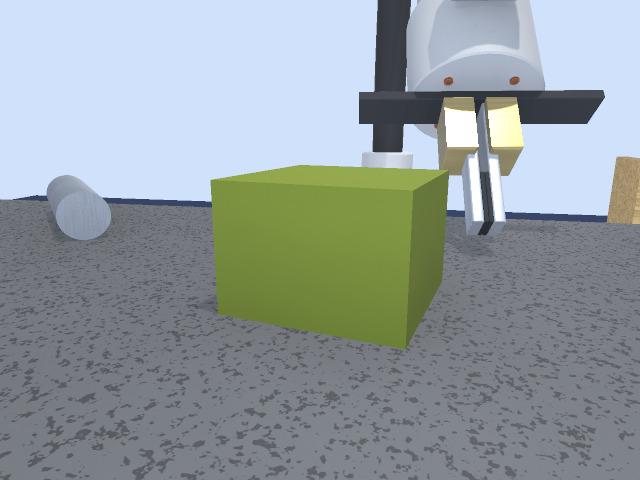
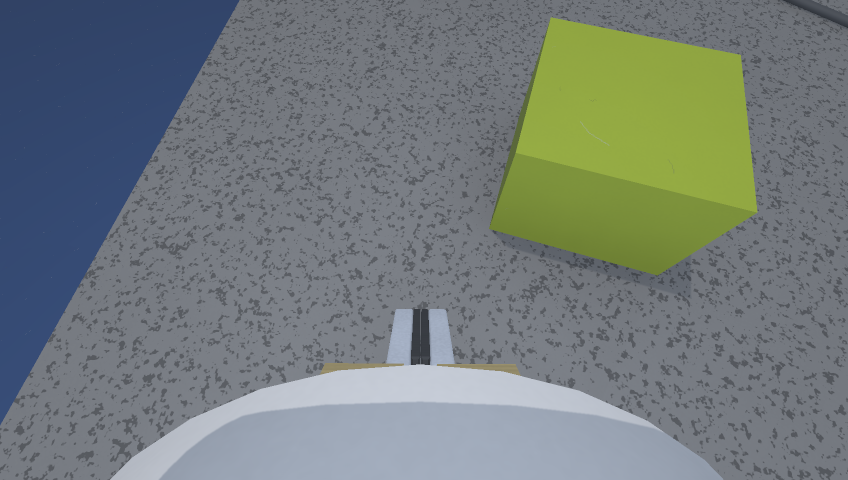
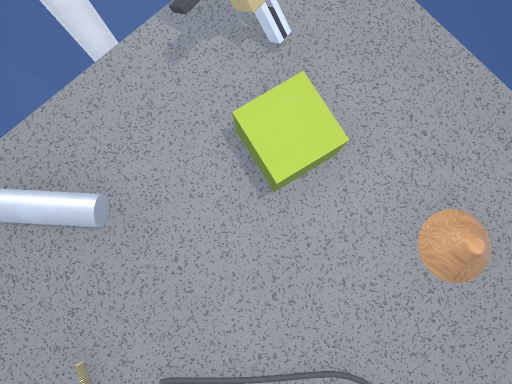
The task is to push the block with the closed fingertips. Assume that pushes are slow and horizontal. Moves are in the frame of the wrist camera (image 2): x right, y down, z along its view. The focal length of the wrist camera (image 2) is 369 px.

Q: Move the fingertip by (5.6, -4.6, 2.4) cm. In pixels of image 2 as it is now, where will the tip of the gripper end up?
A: (571, 192)

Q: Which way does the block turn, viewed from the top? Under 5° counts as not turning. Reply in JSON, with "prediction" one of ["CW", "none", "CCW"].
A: {"prediction": "none"}
